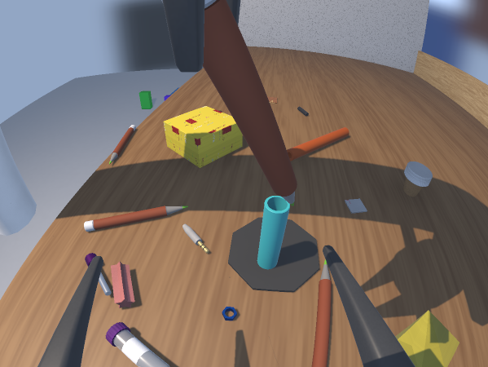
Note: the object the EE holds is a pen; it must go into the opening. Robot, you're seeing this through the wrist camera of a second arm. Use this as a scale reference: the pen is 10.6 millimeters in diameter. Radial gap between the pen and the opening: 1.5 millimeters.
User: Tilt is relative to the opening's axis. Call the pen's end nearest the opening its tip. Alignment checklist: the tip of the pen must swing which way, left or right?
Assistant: left
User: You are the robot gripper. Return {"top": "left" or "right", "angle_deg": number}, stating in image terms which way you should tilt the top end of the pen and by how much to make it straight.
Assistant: {"top": "right", "angle_deg": 14}
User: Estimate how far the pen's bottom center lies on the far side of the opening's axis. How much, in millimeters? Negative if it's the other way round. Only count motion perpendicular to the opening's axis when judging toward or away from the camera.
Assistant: -32.5
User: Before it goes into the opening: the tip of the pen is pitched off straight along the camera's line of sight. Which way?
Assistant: Away from the lens
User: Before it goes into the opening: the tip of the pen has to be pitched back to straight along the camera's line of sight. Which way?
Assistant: Toward the lens
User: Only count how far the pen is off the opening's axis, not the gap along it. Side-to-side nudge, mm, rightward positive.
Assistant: -8.8 mm
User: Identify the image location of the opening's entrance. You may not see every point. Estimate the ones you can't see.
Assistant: (277, 203)
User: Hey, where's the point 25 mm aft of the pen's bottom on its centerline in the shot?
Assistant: (283, 182)
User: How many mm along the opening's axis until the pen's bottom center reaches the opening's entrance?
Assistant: 30.5 mm
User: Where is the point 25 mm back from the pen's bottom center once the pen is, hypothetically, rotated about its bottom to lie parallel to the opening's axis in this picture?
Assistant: (301, 162)
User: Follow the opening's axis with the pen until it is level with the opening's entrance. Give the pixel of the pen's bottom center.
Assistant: (283, 243)
